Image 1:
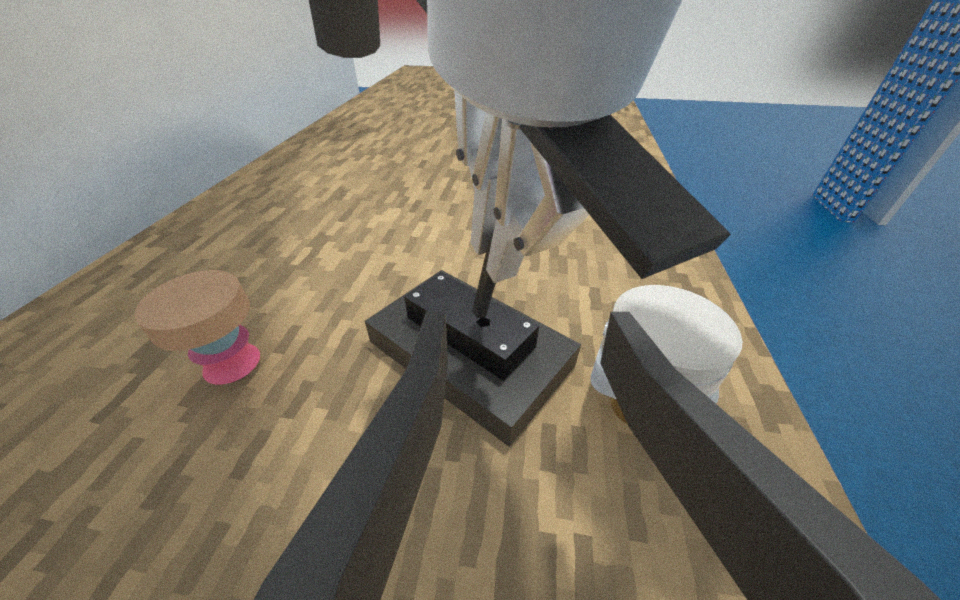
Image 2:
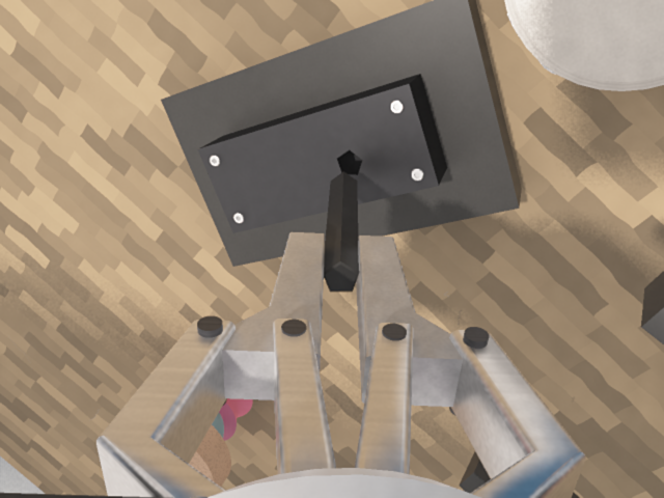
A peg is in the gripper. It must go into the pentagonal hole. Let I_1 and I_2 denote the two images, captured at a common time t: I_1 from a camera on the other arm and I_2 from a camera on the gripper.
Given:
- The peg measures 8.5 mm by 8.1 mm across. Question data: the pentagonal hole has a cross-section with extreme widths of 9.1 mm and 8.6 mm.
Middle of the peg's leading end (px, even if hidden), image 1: [479, 312]
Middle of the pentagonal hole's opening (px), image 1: [483, 322]
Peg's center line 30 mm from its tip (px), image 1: [487, 281]
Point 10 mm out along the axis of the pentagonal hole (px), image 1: [483, 309]
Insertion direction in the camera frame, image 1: [0.00, 0.76, 0.66]
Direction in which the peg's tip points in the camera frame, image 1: [-0.13, 0.56, 0.82]
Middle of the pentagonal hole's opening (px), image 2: [349, 163]
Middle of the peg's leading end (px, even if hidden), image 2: [343, 184]
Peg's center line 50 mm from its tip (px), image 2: [341, 256]
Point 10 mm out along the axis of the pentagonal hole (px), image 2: [340, 172]
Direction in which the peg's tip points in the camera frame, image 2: [0.01, -0.46, 0.89]
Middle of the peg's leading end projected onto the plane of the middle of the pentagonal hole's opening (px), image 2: [353, 174]
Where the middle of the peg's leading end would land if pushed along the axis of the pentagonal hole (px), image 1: [479, 325]

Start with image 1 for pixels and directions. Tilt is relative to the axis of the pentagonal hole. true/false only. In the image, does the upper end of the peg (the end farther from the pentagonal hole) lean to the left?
false

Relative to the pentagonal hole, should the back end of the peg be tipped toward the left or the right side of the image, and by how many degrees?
Toward the left side, 8 degrees

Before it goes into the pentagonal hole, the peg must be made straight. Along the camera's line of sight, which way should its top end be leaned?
Away from the camera

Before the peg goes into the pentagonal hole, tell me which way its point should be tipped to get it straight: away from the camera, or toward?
Toward

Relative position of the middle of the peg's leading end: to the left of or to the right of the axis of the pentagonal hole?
Left

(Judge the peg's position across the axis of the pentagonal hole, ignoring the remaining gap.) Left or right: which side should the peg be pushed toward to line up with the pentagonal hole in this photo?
right

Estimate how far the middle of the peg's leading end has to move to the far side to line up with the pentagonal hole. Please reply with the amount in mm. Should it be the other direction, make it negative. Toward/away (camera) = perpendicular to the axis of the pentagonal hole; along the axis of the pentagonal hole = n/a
3
